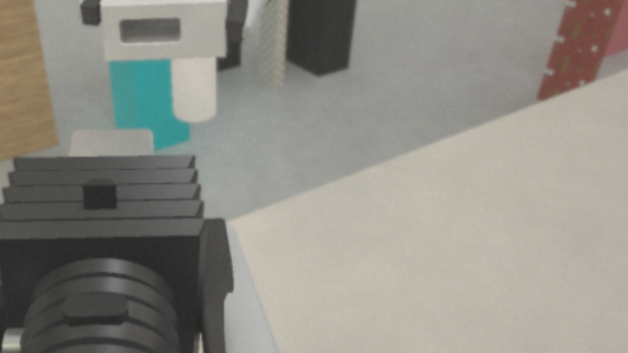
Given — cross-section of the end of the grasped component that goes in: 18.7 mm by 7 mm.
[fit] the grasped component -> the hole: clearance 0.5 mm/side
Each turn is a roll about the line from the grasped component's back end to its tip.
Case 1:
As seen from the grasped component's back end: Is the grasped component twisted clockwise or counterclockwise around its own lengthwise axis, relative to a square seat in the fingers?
Clockwise
